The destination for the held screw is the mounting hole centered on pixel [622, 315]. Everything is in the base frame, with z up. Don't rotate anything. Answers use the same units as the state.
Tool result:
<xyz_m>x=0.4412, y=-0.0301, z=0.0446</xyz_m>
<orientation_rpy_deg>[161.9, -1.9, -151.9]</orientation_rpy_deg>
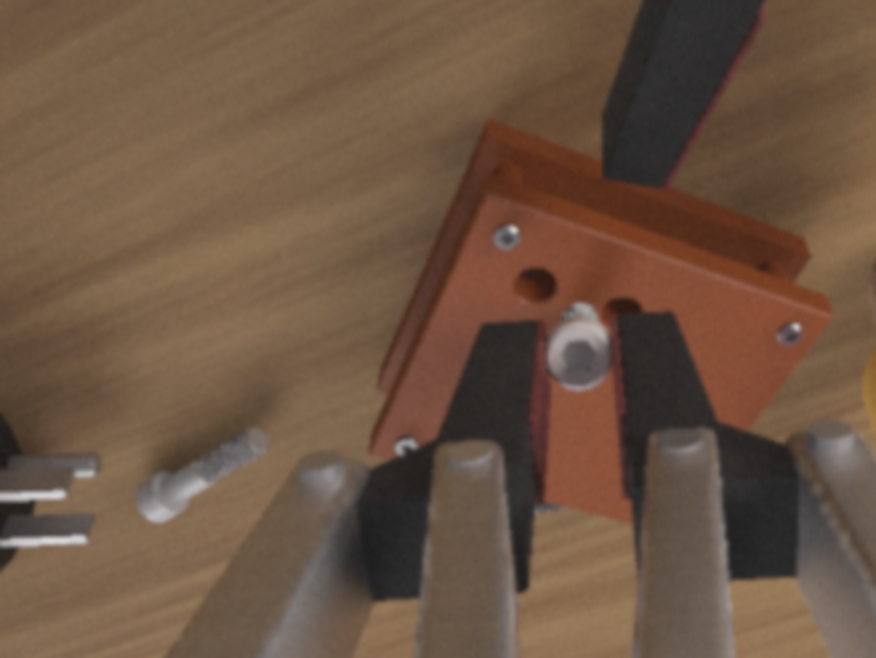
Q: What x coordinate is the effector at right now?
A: 0.4412 m
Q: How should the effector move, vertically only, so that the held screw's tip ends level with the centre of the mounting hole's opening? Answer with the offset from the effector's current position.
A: x=0.0000, y=0.0000, z=-0.0015
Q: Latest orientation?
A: [161.9, -1.9, -151.9]
